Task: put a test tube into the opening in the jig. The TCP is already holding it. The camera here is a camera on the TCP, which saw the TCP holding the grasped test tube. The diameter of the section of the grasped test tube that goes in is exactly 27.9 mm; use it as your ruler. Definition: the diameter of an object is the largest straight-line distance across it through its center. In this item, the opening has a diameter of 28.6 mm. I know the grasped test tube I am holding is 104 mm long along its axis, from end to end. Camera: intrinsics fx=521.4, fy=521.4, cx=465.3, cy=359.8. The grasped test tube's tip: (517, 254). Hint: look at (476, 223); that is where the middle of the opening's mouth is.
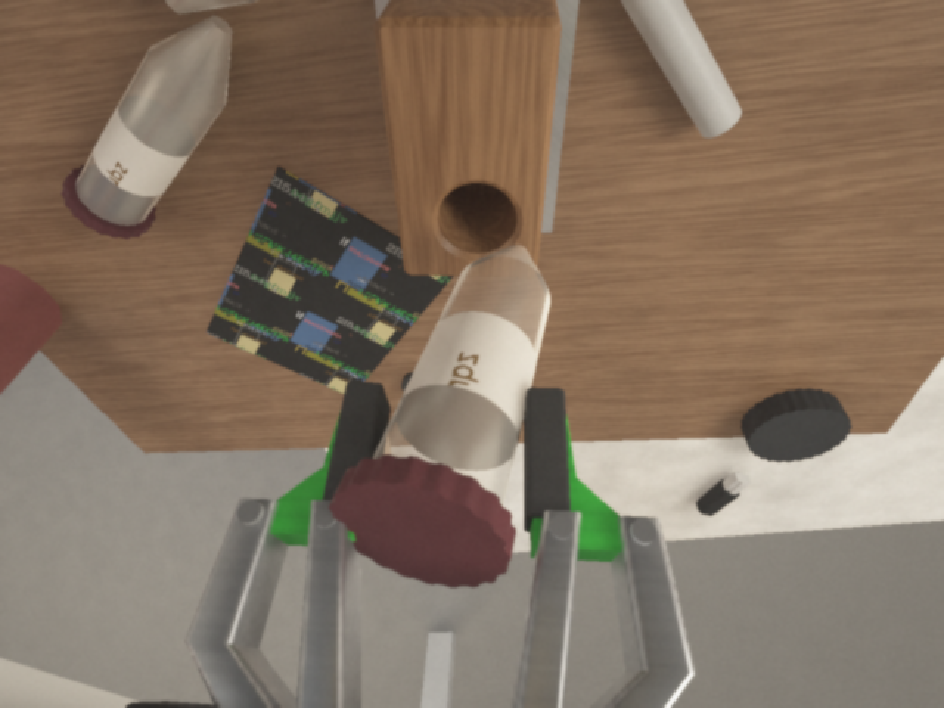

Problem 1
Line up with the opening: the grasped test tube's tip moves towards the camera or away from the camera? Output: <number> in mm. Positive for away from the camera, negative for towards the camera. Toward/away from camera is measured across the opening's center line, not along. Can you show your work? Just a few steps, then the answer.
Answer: Tip at (517, 254), opening at (476, 223)
Gap along the axis ≈ 19.4 mm
Pushed straight in, it lands at (517, 222)
Its miss has a component of 1.8 px towards the camera
Scale that way ≈ 2.48 px/mm
Offset = 1.8 / 2.48 = 0.7 mm
Final answer: +0.7
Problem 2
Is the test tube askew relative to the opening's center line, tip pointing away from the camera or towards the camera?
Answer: Away
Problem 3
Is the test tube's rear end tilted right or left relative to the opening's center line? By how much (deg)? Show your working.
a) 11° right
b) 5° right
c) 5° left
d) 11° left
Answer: Tip at (517, 254)
50 mm back along its center line: (483, 351)
If it were straight, that would be at (518, 365)
The difference has a component of 35.6 px left
At about 3.84 px/mm, that's 35.6 / 3.84 = 9.3 mm
Its rear end leans asin(9.3 / 50) = 11° that way, so its tip points right
Final answer: d
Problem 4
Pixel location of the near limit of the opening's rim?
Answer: (477, 185)
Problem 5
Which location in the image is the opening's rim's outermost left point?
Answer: (437, 221)
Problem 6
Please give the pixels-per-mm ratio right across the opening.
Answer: 2.8
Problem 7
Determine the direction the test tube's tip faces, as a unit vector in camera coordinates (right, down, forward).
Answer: [0.25, -0.65, 0.72]
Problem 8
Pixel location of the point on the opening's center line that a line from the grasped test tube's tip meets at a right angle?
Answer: (473, 254)
